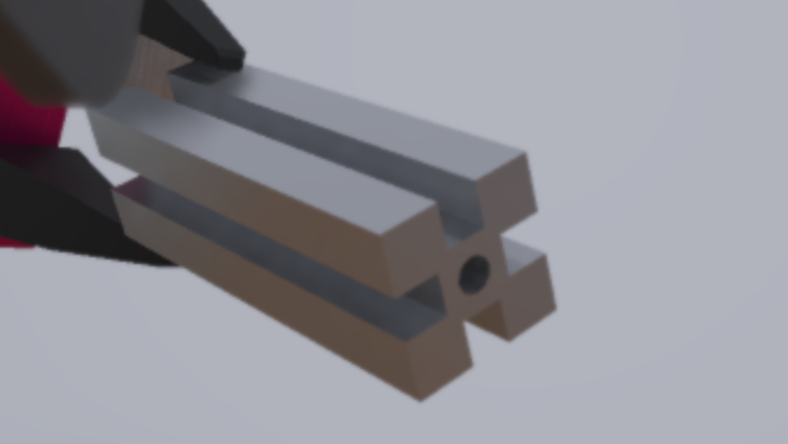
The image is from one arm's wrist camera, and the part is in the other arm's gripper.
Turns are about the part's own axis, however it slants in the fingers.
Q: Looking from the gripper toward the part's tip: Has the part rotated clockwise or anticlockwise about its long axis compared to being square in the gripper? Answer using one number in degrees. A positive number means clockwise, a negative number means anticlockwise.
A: 29.5

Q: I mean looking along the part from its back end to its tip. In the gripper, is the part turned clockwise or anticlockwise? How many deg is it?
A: 29.5° clockwise
